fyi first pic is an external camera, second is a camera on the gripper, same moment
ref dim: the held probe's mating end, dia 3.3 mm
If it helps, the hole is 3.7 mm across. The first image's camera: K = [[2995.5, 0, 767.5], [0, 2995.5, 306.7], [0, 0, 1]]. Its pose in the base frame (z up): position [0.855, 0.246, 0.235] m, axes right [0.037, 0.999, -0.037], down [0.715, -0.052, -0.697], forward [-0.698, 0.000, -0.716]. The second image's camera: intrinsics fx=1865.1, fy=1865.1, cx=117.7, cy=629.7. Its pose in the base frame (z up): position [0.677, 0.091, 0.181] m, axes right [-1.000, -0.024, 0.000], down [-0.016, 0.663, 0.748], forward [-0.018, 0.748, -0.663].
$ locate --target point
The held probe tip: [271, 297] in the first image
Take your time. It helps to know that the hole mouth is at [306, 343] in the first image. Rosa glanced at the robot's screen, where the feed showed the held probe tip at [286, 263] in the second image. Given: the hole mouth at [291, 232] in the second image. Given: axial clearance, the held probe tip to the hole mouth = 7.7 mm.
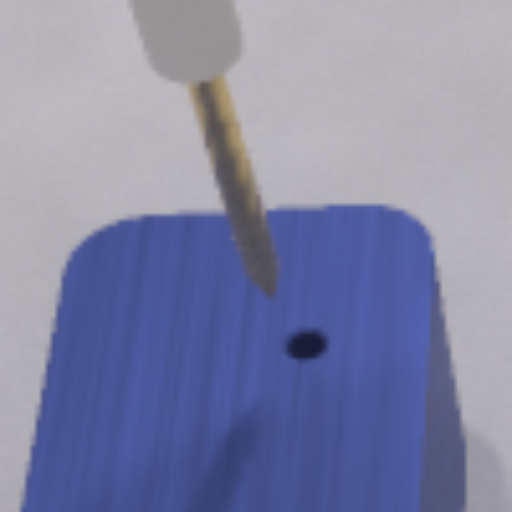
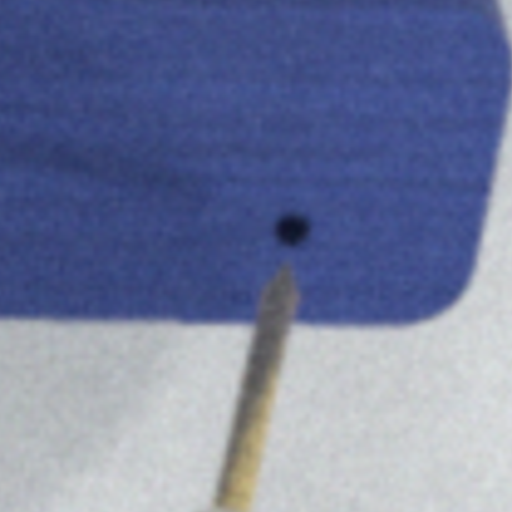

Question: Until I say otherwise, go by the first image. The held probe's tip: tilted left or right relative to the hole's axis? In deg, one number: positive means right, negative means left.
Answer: +2
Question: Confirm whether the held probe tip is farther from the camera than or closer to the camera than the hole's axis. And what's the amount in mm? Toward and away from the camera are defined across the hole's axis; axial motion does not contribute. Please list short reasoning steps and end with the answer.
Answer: The first image: tip at [271, 297], hole at [306, 343]
The second image: tip at [286, 263], hole at [291, 232]
Let g be the gap along the axis, d the offset away from the first image's camera, and s the offset to the right in the first image
s ≈ -2.3 mm
In the first image it looks 4.9 mm out along the axis: 0.7 g + 0.71 d = 4.9
In the second image it looks -0.8 mm across the axis (right is positive): 1.0 d + 0.05 s = -0.8
Solving: g = 7.7 mm, d = -0.7 mm
Answer: 0.7 mm closer
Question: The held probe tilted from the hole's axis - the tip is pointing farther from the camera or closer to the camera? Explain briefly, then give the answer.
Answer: Tip at [271, 297]
30 mm back along its center line: [212, 103]
If it were straight, that would be at [216, 53]
The difference has a component of 43.5 px closer to the camera
At about 7.59 px/mm, that's 43.5 / 7.59 = 5.7 mm
Its back end leans asin(5.7 / 30) = 11° that way, so its tip points farther from the camera
Answer: Farther
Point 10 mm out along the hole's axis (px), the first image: [290, 269]
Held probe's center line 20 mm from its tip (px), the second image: [256, 400]
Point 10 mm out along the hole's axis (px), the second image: [298, 295]
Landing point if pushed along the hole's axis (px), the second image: [282, 214]
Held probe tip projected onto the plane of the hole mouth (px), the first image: [283, 353]
